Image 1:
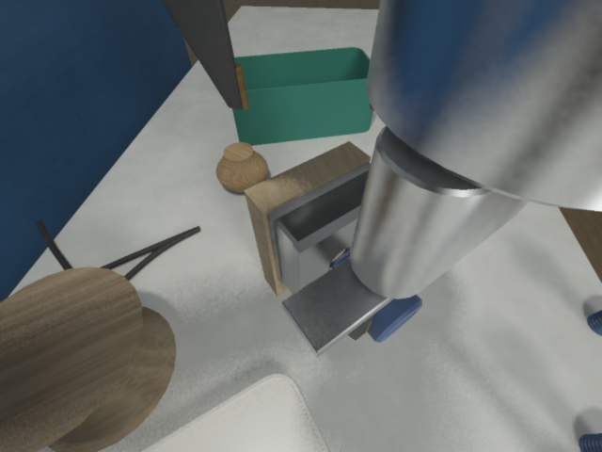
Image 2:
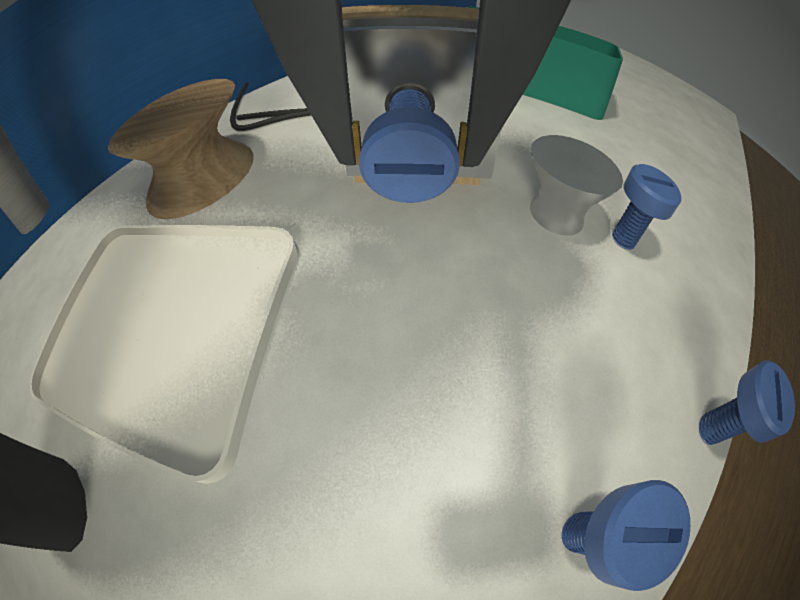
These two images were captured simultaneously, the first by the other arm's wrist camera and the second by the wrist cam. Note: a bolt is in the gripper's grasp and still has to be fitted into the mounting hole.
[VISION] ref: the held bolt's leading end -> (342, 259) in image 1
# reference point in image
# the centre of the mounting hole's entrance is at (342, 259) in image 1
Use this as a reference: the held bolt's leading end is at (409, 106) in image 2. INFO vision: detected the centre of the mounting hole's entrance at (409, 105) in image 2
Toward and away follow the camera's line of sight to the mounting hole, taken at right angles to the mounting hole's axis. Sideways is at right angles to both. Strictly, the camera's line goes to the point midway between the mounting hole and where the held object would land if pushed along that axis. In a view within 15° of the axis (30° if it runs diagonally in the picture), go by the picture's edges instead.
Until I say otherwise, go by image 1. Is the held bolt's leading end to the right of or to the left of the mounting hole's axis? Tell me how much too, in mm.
Left, 0.1 mm
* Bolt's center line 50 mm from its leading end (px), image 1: (395, 317)
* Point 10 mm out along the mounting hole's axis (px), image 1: (351, 269)
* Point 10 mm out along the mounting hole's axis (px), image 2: (409, 114)
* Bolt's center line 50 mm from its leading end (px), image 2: (409, 161)
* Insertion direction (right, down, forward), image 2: [0.02, -0.84, 0.54]
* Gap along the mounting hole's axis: 0.2 mm
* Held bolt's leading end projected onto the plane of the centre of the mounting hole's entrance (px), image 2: (409, 105)
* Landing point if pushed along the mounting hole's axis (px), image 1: (342, 259)
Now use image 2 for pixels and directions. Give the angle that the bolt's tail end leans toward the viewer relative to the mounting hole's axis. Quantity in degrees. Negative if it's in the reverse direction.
0
